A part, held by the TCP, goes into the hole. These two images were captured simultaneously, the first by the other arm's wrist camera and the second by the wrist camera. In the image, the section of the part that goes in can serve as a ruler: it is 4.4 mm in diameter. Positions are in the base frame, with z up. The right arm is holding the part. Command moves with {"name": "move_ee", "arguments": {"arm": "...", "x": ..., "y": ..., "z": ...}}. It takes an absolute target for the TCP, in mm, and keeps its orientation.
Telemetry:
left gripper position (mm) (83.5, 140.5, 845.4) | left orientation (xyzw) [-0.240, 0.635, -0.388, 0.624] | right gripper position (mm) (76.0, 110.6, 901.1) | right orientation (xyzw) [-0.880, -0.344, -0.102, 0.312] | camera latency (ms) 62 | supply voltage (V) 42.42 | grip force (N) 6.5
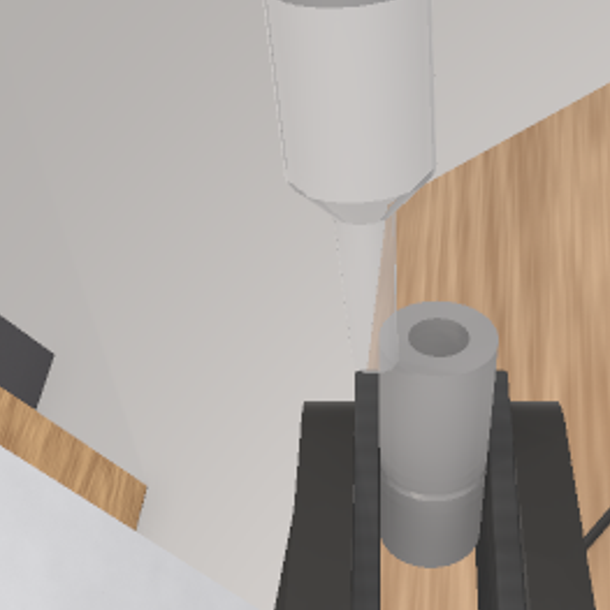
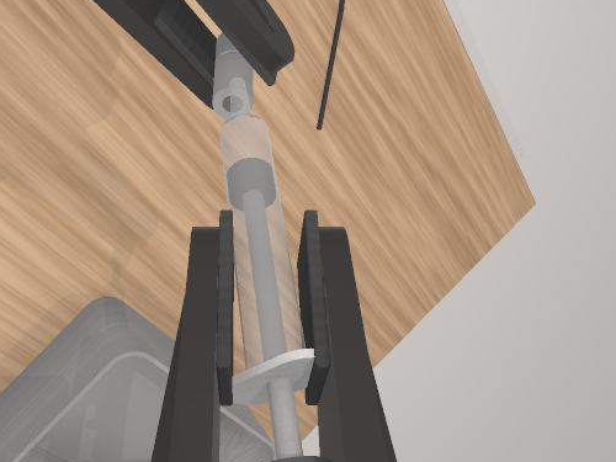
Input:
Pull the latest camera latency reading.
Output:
62 ms

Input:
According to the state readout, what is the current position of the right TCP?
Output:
(76.0, 110.6, 901.1)
